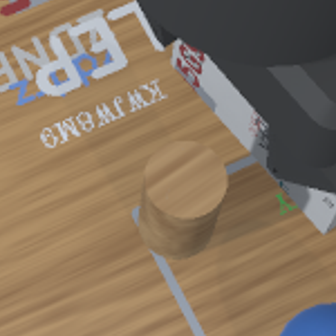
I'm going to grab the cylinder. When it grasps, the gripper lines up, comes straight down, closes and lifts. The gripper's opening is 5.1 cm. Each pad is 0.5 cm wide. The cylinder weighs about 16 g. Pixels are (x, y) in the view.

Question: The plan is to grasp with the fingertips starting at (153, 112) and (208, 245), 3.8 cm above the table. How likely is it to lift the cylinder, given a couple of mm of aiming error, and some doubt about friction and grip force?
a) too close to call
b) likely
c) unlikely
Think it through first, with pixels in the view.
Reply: Way in: clear.
The fingers overlap it by 0.7 cm from their tips.
Width at the pads: 2.7 cm
Once gripped, the pads press on it head-on.
Weight: about 16 g
Center of mass: (180, 202), 0.0 cm horizontally from the middle of where it's gripped
The pads can hold that.
Answer: b
